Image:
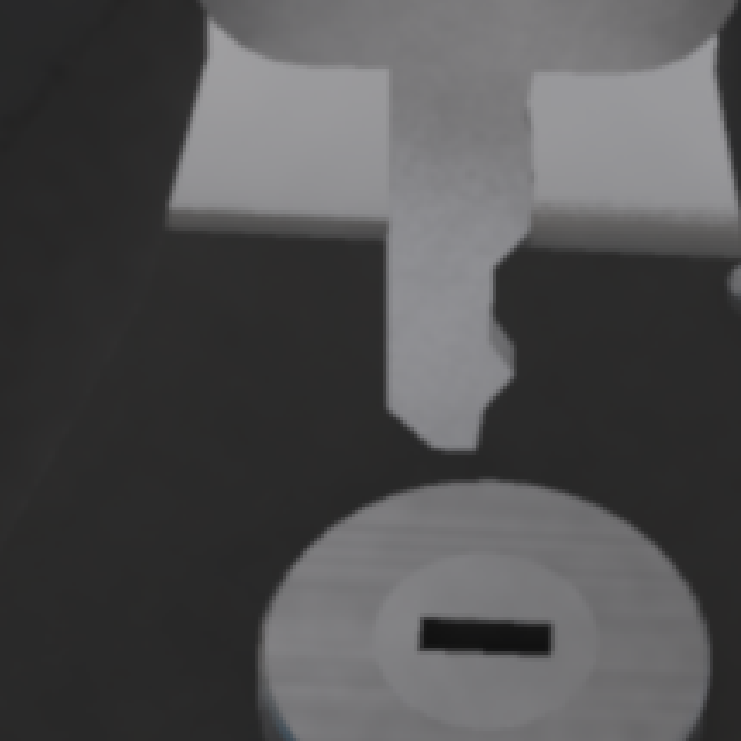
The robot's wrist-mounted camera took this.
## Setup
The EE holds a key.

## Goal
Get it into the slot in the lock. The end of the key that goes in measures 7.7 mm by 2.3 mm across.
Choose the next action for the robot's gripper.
Roll the key 2 degrees clockwise, as seen from its back end. Move the key 2.3 mm right. Then slide it straight in.
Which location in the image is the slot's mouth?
(486, 637)
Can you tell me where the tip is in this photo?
(455, 434)
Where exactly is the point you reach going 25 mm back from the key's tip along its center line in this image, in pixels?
(465, 68)
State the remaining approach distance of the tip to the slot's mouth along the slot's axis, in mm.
16.3 mm
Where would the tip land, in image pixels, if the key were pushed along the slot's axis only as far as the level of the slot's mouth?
(447, 641)
